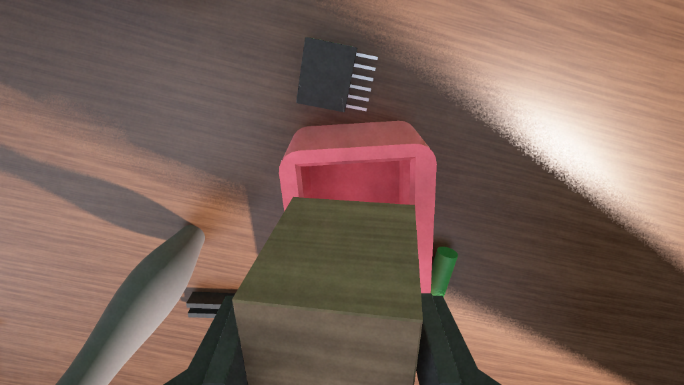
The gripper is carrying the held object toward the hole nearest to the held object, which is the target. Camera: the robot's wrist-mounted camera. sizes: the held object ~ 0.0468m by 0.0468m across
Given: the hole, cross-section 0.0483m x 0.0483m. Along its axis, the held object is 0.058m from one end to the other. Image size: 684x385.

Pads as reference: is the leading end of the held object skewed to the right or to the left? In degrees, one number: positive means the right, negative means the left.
9
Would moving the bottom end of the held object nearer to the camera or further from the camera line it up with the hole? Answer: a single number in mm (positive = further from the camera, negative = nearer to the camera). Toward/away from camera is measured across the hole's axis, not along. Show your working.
Leading end at [352, 250], hole at [357, 214]
Gap along the axis ≈ 21.8 mm
Pushed straight in, it lands at [350, 225]
Its miss has a component of 10.4 px further from the camera
Scale that way ≈ 1.91 px/mm
Offset = 10.4 / 1.91 = 5.4 mm
So: -5.4
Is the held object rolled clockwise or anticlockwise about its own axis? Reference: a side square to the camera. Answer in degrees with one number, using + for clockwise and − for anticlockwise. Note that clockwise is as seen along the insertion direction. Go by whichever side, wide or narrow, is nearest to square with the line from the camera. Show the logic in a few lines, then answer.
Across its leading end, its midline runs from [297, 246] to [408, 255]
Square to the camera, that would run from [298, 238] to [407, 262]
So it's rolled about 9° anticlockwise
So: -9
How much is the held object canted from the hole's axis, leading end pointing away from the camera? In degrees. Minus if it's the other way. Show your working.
If it were straight, the held object would be seen about 33° from end-on
It's seen about 36° from end-on
Its rear end leans 36 - 33 = 3° further from the camera, so its leading end points nearer to the camera
So: -3
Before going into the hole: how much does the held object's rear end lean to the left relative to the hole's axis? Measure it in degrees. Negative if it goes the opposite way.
9
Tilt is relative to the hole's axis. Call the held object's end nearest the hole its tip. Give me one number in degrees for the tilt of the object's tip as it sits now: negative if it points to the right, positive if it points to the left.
-9°
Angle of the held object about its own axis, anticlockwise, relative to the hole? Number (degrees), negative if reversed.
-4
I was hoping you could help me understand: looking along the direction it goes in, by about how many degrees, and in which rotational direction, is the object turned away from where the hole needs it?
4° clockwise
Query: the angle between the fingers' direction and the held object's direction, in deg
9°
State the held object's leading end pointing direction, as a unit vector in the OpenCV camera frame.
[0.15, -0.44, 0.88]
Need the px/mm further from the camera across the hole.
1.9
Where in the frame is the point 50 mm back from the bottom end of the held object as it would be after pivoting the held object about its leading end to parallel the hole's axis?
[356, 346]
